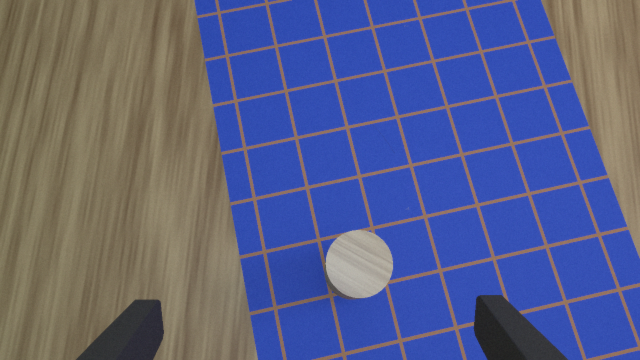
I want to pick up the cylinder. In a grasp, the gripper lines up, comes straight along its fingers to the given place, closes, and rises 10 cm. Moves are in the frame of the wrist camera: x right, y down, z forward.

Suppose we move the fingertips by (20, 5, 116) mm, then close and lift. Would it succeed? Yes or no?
Yes

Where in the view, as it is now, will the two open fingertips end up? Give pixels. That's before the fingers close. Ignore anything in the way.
(282, 258) and (438, 256)

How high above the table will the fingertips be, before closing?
45 mm

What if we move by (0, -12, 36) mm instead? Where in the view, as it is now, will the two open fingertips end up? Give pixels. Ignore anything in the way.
(199, 247) and (438, 244)
